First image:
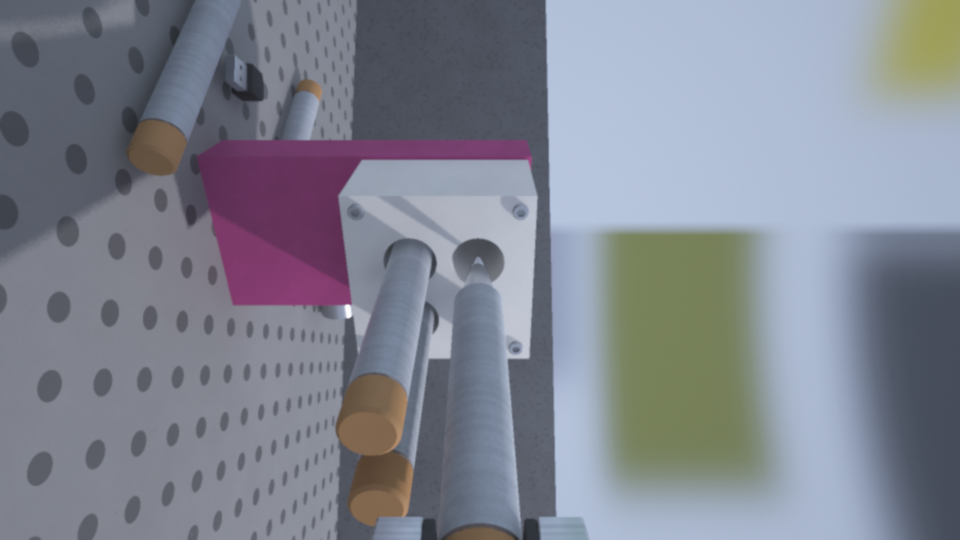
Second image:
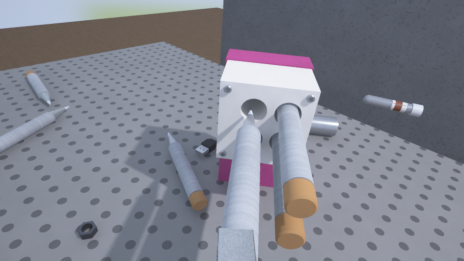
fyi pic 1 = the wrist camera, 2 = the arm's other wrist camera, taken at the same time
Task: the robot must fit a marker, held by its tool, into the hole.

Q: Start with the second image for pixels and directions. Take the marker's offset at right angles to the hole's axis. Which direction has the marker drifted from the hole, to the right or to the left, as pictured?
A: It has drifted to the left.
